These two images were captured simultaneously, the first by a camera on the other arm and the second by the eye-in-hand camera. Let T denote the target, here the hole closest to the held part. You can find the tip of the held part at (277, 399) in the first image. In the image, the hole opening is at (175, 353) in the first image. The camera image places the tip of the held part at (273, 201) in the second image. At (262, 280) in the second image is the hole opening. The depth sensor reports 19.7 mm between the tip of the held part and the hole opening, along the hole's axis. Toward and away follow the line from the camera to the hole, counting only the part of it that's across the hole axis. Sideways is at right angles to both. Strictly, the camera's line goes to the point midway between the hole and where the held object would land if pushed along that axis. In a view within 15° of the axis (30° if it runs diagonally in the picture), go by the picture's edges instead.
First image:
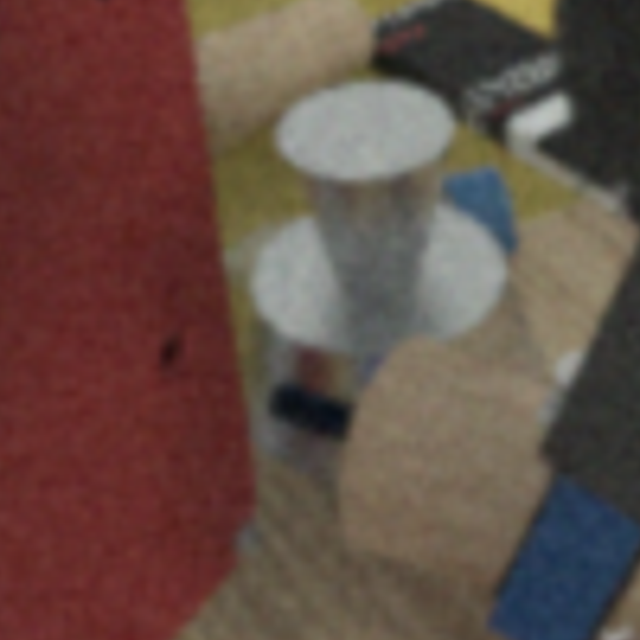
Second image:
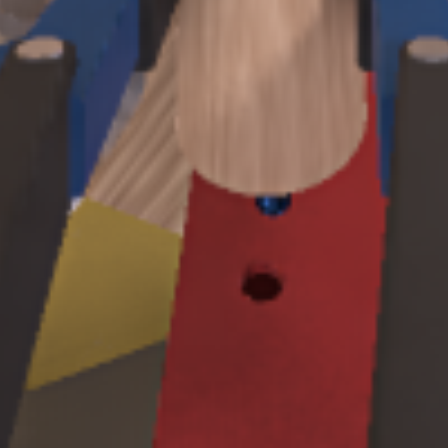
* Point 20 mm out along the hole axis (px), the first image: (286, 397)
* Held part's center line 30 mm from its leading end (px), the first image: (466, 467)
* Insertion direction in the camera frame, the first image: [-0.81, -0.21, 0.55]
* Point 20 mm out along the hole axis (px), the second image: (264, 196)
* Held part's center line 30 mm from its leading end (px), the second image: (270, 60)
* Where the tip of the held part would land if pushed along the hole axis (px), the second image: (271, 284)
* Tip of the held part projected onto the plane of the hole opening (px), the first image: (168, 355)
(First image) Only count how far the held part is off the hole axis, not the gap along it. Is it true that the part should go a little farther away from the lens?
Yes
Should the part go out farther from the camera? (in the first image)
Yes
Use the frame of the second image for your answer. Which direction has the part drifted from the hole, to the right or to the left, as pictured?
It has drifted to the right.
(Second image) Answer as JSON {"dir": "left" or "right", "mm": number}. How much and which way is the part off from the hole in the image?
{"dir": "right", "mm": 1.5}
